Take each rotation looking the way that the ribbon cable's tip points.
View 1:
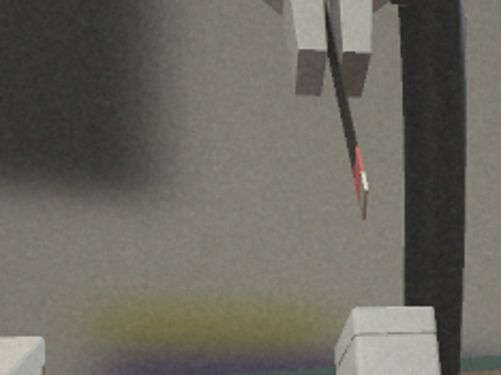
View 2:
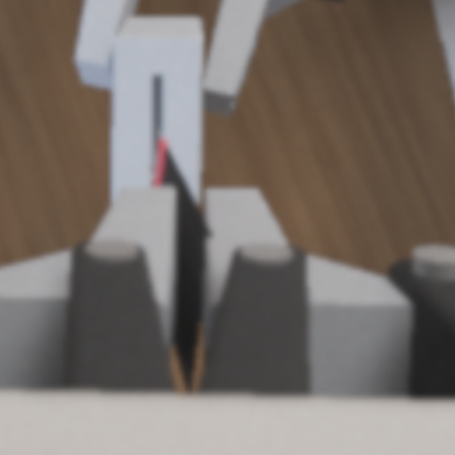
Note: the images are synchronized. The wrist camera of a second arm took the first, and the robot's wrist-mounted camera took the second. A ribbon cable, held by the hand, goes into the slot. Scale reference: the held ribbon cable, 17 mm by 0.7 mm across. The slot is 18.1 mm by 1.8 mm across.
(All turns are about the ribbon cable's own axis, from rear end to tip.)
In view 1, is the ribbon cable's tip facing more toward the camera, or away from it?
toward
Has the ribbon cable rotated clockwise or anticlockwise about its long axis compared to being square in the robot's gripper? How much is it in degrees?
7 degrees clockwise
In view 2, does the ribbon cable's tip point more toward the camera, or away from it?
away
